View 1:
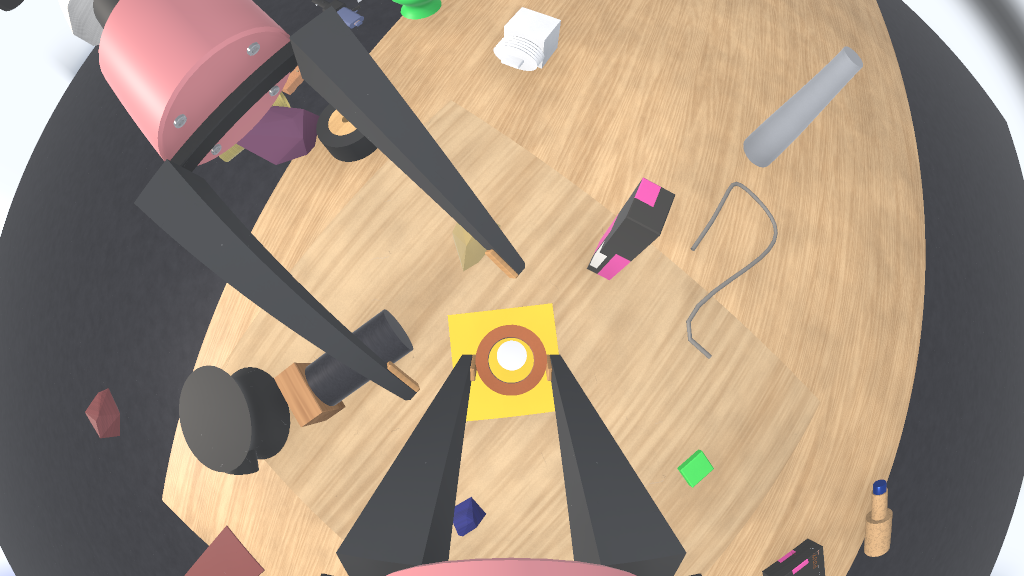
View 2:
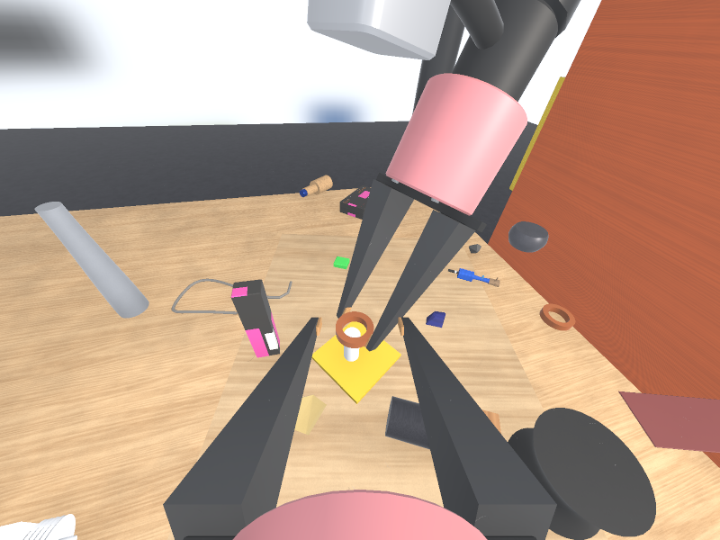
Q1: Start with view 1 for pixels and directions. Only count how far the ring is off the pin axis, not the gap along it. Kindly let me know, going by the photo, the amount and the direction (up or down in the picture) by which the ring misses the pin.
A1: Down, 2 mm
